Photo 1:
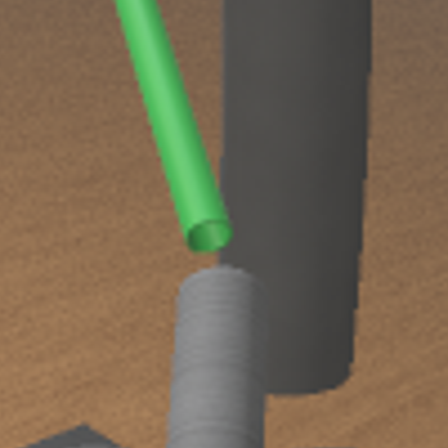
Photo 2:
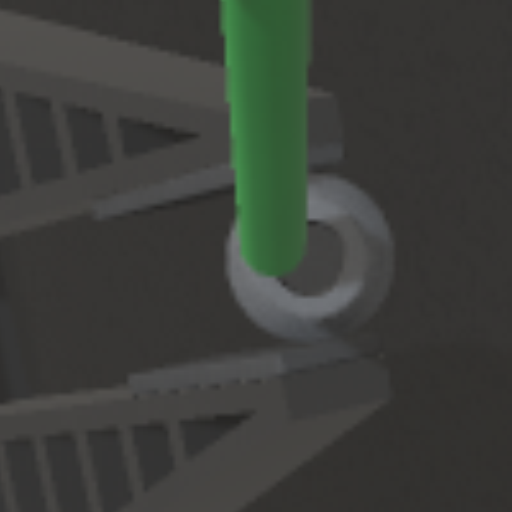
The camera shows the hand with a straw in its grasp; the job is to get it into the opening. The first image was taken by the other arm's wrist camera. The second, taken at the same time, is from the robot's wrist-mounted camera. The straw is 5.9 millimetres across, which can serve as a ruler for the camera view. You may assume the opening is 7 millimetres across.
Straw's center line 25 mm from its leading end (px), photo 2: (270, 153)
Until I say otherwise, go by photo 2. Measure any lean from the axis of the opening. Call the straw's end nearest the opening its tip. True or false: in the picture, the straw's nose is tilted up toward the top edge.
False
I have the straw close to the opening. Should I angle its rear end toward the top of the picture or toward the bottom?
Bottom
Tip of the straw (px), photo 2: (272, 244)
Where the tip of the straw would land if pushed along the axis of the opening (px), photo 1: (206, 277)
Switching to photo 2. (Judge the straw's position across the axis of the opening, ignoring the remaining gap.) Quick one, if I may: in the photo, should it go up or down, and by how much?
Down, 1.3 mm
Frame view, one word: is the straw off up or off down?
up
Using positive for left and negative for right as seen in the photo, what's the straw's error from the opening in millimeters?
+3.4 mm
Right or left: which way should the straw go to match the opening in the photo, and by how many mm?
Right, 3.4 mm
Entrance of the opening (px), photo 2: (310, 259)
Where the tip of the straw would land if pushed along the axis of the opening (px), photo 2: (273, 244)
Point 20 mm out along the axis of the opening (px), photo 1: (230, 172)
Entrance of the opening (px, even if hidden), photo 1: (223, 293)
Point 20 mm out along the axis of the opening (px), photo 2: (310, 259)
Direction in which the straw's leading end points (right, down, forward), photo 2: [0.02, 0.08, 1.00]
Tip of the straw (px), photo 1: (209, 236)
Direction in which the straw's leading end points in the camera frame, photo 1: [0.27, 0.75, -0.61]
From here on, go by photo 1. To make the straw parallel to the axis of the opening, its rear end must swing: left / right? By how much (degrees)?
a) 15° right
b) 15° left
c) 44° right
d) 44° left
a
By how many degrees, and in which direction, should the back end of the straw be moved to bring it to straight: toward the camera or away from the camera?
5°, toward the camera
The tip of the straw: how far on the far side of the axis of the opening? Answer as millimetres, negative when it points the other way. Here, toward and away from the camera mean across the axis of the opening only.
-2.8
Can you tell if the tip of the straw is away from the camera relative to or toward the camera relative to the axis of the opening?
Toward
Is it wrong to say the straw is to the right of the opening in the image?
Yes
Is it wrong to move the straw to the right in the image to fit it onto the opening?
No
